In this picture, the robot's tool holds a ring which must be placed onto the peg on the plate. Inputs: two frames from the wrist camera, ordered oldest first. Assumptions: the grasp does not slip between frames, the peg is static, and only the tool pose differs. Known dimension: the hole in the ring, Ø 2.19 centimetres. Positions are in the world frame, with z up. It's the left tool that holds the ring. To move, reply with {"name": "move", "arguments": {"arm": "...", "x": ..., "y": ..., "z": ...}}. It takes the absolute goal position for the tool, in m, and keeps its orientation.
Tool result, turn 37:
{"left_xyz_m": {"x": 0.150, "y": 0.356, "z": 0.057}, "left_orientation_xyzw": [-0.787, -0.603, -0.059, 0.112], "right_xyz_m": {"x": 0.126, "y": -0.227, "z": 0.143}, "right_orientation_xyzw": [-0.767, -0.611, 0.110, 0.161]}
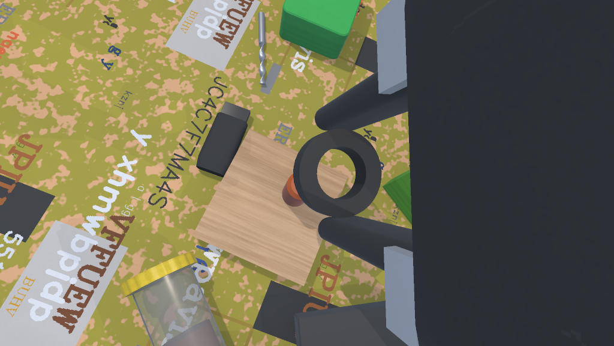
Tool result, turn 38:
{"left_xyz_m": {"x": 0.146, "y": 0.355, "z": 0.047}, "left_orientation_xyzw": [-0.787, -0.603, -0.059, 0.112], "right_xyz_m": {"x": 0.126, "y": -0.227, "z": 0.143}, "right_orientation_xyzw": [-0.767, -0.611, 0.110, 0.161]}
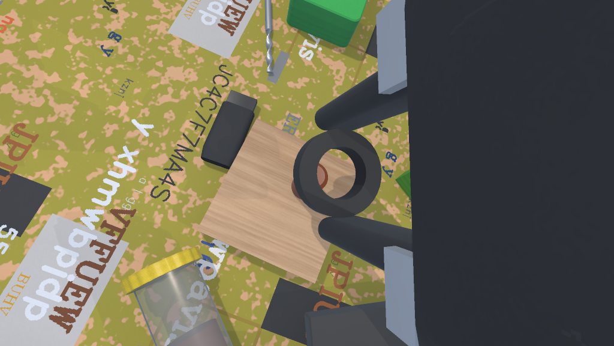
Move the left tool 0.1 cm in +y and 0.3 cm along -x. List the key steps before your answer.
Now at {"x": 0.146, "y": 0.355, "z": 0.047}
Move by {"x": -0.003, "y": 0.001, "z": 0.000}
x: 0.146 - 0.003 = 0.143
y: 0.355 + 0.001 = 0.356
z: 0.047 + 0.000 = 0.047
So: {"name": "move", "arguments": {"arm": "left", "x": 0.143, "y": 0.356, "z": 0.047}}

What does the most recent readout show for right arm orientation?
[-0.767, -0.611, 0.110, 0.161]
